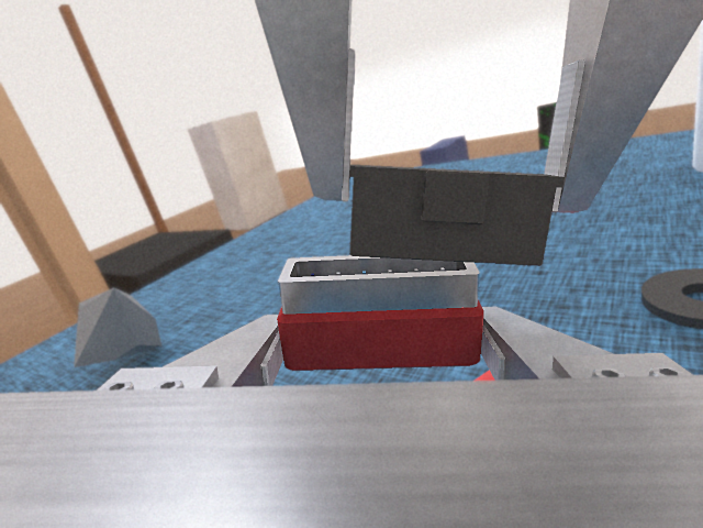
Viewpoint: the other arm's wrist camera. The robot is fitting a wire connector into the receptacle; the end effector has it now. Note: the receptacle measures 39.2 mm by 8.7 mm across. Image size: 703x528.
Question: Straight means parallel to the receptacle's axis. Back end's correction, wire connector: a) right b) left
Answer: b
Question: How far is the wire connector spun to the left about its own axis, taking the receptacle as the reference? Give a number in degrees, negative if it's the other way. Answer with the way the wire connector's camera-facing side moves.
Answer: -1
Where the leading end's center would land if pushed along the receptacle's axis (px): (441, 274)
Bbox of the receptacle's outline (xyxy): [289, 254, 467, 277]
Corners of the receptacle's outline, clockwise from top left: (295, 261), (459, 254), (467, 270), (289, 277)
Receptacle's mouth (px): (376, 265)
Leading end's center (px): (442, 256)
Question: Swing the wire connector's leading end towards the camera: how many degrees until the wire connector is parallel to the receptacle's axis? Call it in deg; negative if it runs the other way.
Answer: -9
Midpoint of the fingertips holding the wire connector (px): (446, 205)
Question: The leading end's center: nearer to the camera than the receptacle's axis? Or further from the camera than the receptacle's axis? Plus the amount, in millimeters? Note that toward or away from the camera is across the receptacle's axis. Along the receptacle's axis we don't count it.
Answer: Nearer, 5 mm
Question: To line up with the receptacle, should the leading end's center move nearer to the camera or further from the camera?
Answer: Further
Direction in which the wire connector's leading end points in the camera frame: [-0.05, 0.96, 0.27]
